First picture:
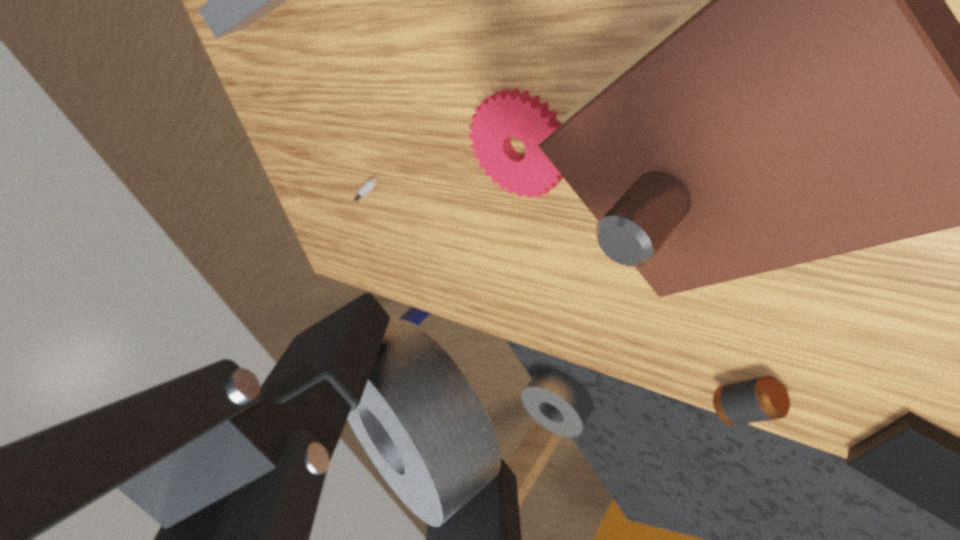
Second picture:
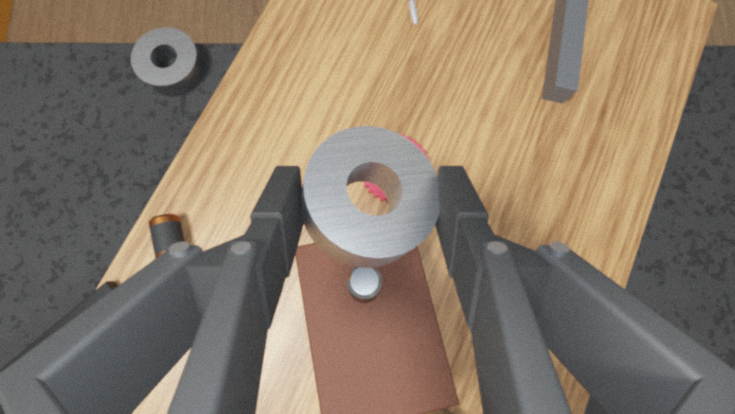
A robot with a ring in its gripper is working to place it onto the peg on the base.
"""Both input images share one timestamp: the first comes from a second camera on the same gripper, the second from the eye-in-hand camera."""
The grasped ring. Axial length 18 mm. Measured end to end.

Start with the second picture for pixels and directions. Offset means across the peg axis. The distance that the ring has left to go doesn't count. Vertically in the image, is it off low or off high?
High
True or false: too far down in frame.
False
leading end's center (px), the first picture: (438, 399)
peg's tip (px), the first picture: (619, 246)
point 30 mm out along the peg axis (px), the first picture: (564, 311)
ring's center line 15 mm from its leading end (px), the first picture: (392, 432)
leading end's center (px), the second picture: (363, 205)
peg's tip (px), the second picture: (364, 280)
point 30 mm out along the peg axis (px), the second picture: (364, 271)
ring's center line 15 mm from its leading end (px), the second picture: (372, 191)
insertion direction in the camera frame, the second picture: [-0.01, 0.33, 0.94]
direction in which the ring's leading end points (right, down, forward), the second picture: [-0.23, 0.33, 0.92]
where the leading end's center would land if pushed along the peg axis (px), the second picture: (364, 244)
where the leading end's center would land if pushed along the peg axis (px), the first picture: (573, 251)
